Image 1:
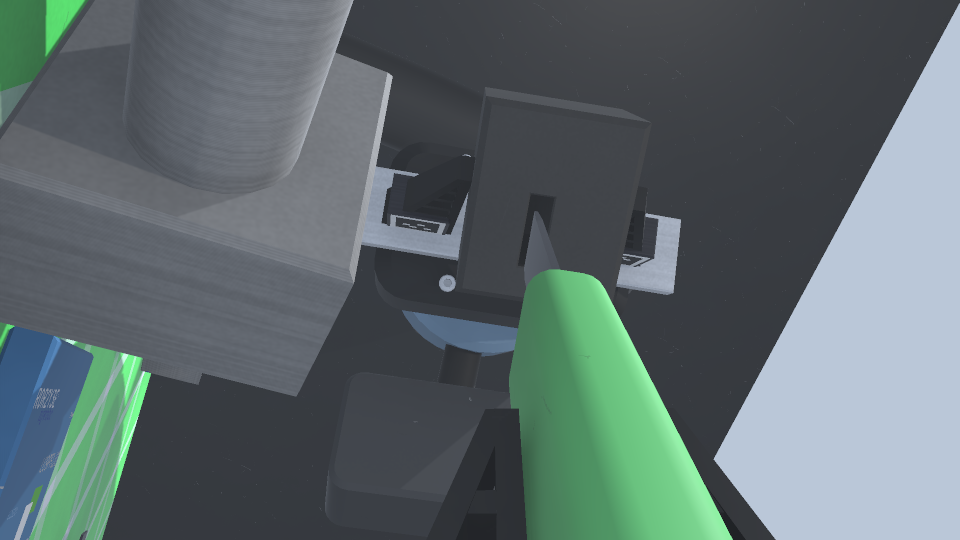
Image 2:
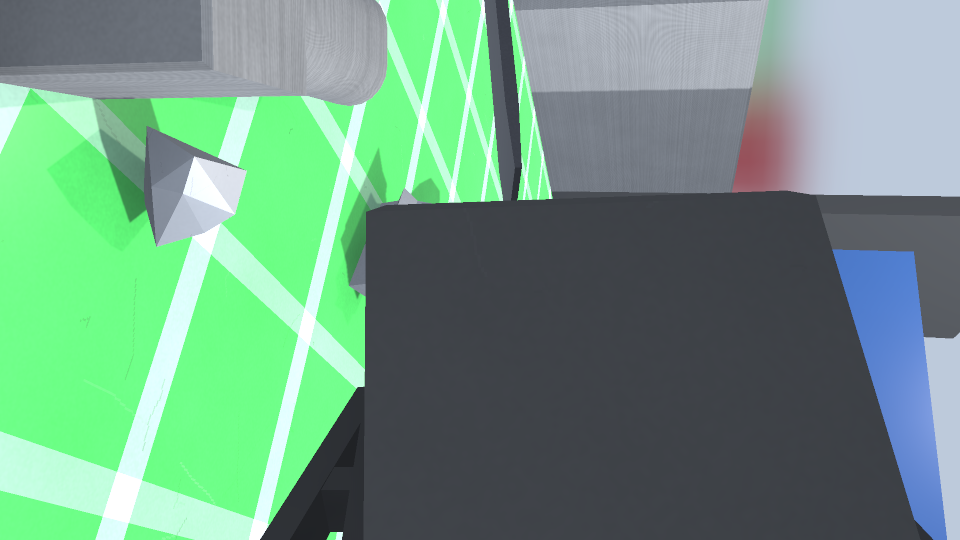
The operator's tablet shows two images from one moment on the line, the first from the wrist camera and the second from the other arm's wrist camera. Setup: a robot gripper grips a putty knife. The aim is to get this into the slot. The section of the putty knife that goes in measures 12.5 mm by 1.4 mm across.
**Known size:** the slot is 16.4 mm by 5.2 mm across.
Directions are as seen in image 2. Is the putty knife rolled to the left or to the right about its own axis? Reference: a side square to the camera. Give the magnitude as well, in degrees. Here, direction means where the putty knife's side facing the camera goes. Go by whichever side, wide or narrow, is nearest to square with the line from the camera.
Right, 7°

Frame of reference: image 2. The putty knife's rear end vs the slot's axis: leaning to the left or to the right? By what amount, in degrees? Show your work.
Tip at (514, 201)
20 mm back along its center line: (500, 55)
If it were straight, that would be at (500, 55)
The difference has a component of 0.2 px to the left
At about 8.58 px/mm, that's 0.2 / 8.58 = 0.0 mm
Its rear end leans asin(0.0 / 20) = 0° that way
Final answer: 0°

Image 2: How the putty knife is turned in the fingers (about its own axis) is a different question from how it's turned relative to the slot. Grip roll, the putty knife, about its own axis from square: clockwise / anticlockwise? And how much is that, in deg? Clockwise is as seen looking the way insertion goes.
Clockwise, 9°

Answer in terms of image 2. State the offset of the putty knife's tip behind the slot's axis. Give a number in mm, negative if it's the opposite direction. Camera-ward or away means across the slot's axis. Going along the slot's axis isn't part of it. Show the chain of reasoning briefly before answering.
Image 2: tip at (514, 201), slot at (541, 281)
Image 1: tip at (530, 239), slot at (535, 232)
Let g be the gap along the axis, d the offset away from image 2's camera, and s the offset to the right in image 2
s ≈ -1.9 mm
In image 2 it looks 8.7 mm out along the axis: 0.9 g - 0.43 d - 0.01 s = 8.7
In image 1 it looks 1.1 mm out along the axis: 0.24 g - 0.8 d + 0.54 s = 1.1
Solving: g = 9.8 mm, d = 0.3 mm
Final answer: +0.3

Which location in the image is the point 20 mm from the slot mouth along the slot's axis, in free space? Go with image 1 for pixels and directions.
(543, 256)

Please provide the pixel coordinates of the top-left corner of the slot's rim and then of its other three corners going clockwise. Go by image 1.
(530, 194), (554, 198), (541, 269), (517, 266)

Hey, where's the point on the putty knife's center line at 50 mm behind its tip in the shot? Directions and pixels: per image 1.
(552, 322)

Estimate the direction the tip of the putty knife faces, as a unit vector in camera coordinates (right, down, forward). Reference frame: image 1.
[0.01, -0.28, 0.96]

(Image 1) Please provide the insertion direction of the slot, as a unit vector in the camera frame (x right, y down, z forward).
[0.01, -0.28, 0.96]

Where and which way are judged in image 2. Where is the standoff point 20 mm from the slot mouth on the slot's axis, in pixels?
(523, 119)

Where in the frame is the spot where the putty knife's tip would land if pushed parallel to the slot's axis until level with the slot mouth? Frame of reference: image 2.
(522, 284)

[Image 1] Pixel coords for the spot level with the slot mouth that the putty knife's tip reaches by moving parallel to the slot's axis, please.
(528, 229)

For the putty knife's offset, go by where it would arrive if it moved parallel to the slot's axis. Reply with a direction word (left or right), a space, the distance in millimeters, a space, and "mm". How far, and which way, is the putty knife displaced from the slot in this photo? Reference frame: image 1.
left 1.7 mm

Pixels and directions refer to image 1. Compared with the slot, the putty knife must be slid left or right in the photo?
Right
